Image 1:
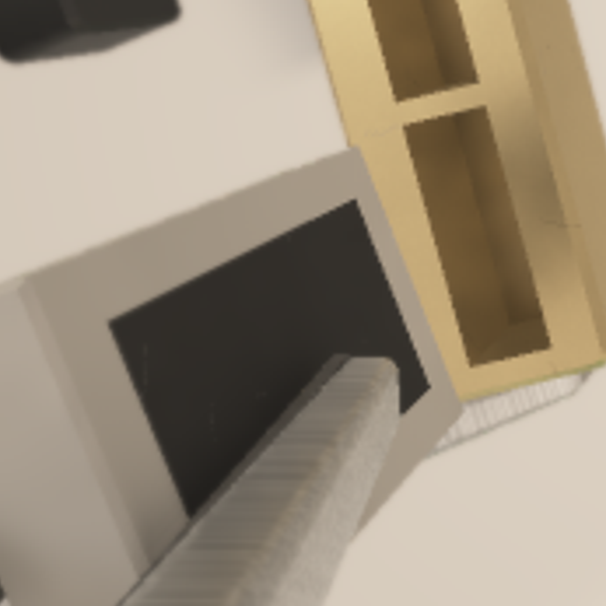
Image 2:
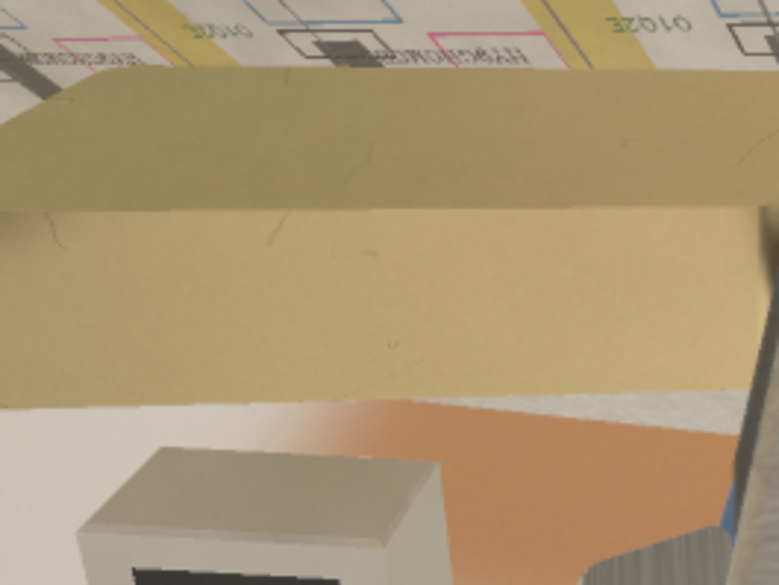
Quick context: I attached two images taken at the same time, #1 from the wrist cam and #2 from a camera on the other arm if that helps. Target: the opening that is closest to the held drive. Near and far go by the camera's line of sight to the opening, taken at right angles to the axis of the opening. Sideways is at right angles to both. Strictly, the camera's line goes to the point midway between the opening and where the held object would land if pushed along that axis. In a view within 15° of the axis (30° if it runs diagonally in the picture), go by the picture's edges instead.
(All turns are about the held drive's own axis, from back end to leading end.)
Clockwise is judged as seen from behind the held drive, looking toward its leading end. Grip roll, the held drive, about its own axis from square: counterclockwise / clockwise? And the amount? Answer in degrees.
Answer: counterclockwise, 21 deg
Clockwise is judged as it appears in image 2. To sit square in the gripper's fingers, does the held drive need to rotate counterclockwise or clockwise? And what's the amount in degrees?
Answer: counterclockwise, 21 deg
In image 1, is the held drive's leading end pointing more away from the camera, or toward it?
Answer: away
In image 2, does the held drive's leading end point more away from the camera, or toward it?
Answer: toward
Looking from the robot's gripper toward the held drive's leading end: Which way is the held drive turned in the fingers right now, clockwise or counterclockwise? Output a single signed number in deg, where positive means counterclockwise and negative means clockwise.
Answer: 21
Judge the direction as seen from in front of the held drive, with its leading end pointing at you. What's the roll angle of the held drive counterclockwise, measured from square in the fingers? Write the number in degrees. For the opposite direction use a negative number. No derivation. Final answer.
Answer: -21
